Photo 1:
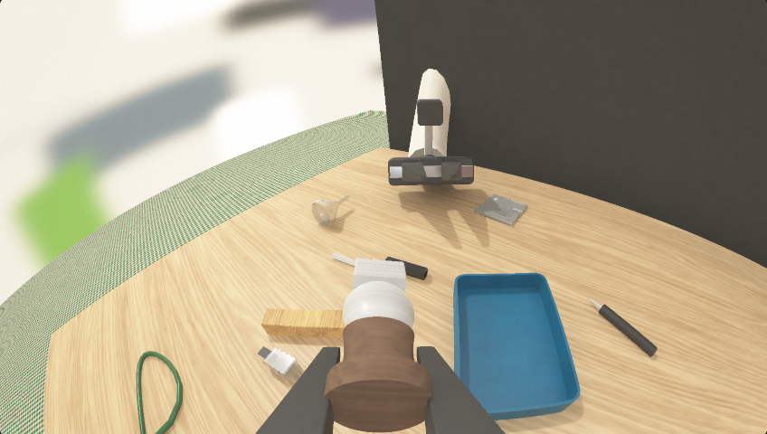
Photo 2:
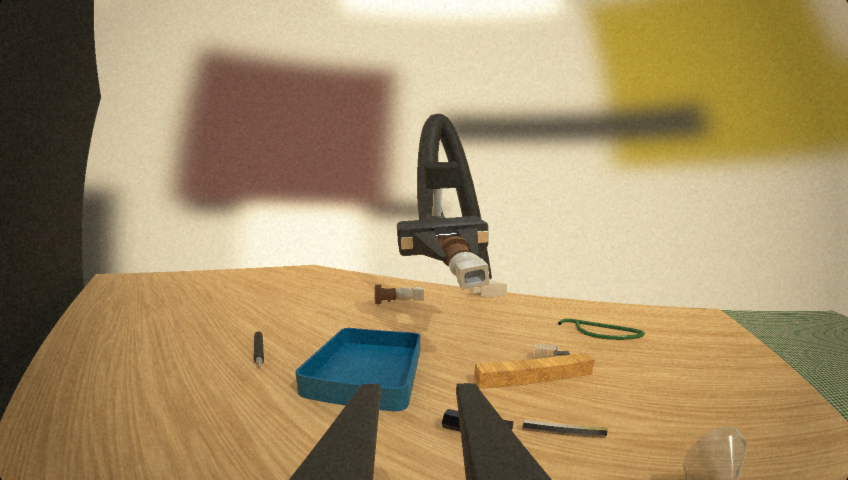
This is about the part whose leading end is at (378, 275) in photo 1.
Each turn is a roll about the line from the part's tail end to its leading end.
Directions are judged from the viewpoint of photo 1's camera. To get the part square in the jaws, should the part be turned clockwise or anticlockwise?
anticlockwise
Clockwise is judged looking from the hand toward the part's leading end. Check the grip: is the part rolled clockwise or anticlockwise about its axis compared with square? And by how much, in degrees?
clockwise, 5°
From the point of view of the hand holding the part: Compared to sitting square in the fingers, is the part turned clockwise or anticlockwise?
clockwise
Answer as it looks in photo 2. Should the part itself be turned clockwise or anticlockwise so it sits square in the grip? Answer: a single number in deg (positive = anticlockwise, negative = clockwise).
-5
